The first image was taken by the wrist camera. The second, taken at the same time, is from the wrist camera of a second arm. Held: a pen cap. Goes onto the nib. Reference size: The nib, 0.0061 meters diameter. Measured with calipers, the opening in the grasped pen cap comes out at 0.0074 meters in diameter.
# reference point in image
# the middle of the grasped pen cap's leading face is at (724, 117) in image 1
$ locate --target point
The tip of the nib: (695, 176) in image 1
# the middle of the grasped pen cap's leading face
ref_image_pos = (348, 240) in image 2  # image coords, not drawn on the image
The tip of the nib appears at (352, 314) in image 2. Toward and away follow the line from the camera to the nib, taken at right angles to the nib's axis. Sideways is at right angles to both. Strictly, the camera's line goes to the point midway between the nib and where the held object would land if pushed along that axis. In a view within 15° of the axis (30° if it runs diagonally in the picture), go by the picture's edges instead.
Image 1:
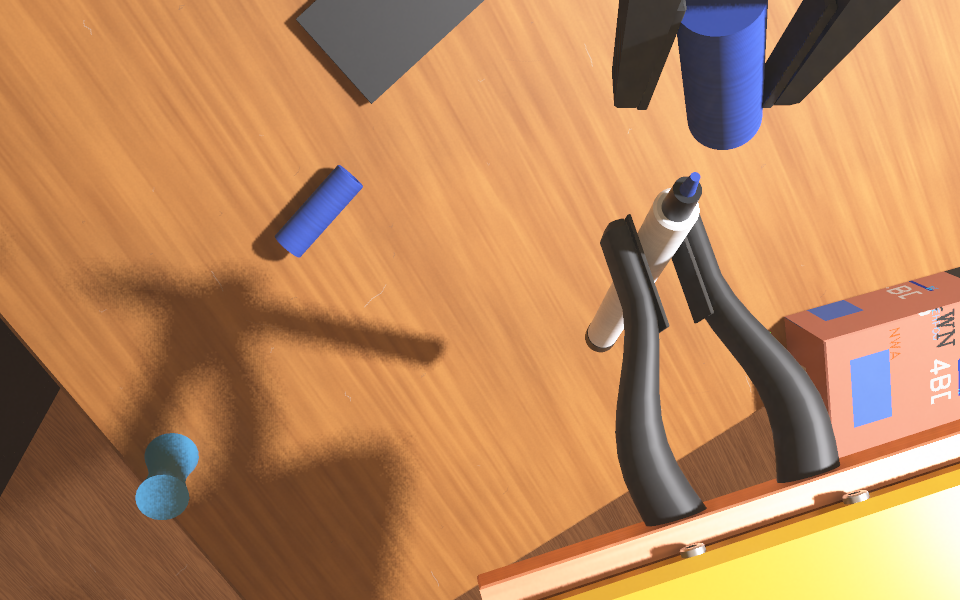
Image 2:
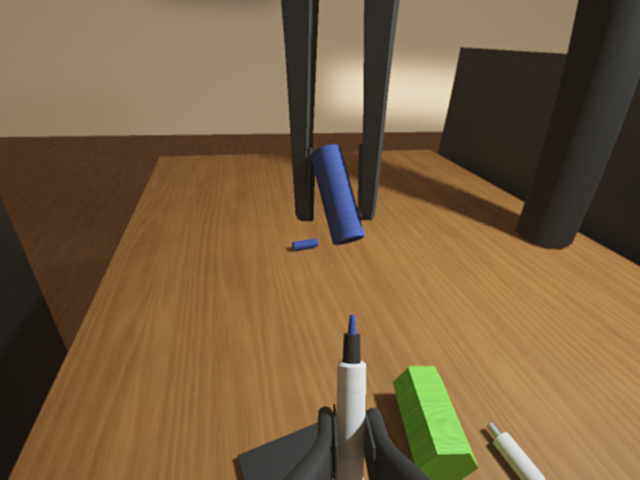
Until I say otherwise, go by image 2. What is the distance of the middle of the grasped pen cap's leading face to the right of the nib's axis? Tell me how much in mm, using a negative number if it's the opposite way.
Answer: -1.6

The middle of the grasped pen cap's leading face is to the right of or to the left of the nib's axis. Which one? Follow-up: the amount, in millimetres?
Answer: 1.6 mm left

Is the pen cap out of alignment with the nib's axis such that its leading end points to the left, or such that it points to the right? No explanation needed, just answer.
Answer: right

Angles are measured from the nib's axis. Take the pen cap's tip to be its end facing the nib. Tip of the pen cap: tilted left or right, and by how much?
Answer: Right by 16°

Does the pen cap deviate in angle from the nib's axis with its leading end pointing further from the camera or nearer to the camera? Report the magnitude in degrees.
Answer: 4 deg nearer

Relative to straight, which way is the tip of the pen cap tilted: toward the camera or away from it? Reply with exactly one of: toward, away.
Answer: toward
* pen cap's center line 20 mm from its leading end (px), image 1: (722, 50)
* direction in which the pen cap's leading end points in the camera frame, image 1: [0.27, 0.27, 0.93]
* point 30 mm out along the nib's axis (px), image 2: (353, 224)
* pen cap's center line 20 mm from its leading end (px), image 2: (334, 185)
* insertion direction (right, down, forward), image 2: [-0.03, 0.99, -0.11]
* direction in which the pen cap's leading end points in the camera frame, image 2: [0.23, 0.95, -0.19]
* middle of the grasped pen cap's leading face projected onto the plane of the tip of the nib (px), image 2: (347, 314)
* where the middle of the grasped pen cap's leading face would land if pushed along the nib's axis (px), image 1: (687, 181)
